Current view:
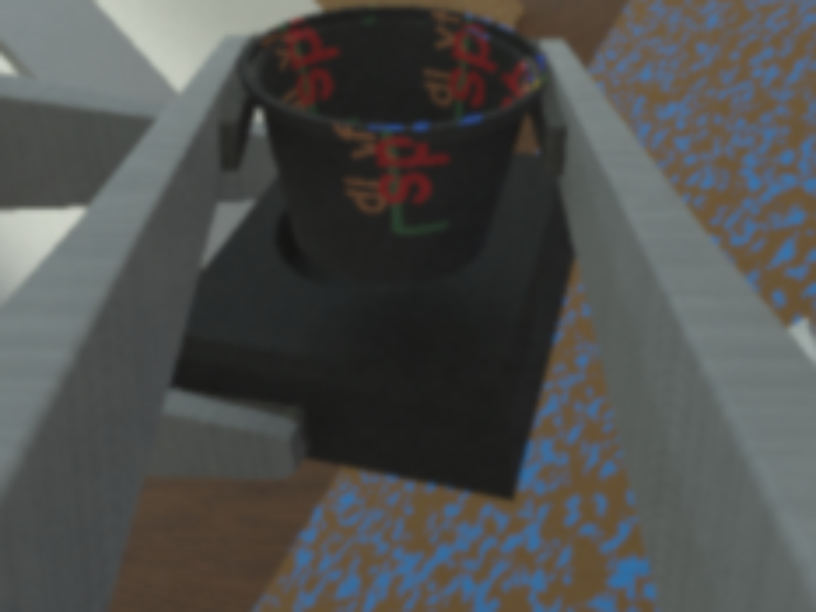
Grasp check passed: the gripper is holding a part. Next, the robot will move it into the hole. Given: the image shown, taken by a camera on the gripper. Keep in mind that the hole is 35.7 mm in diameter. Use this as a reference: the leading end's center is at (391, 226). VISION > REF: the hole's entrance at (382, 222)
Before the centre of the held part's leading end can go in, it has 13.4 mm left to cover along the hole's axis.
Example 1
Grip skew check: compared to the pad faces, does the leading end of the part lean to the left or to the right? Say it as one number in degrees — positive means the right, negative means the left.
0
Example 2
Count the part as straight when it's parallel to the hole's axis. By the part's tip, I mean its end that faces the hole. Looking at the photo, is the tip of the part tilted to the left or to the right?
To the left.
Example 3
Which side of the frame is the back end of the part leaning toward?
Right
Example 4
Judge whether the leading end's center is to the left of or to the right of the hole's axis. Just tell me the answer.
right
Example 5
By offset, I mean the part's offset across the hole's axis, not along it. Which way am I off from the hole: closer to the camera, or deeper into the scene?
Closer to the camera.
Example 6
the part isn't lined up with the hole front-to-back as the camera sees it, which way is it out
forward, toward the camera
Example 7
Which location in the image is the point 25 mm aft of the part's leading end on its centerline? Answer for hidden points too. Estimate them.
(394, 63)
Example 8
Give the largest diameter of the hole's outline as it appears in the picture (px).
215 px
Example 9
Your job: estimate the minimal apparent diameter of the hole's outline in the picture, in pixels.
125 px
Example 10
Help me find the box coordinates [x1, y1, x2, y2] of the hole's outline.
[274, 164, 489, 291]
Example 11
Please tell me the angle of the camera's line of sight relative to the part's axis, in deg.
57°
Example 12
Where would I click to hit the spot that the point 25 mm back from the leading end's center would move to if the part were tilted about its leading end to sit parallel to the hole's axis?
(376, 65)
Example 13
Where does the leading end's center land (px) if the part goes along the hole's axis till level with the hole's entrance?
(398, 305)
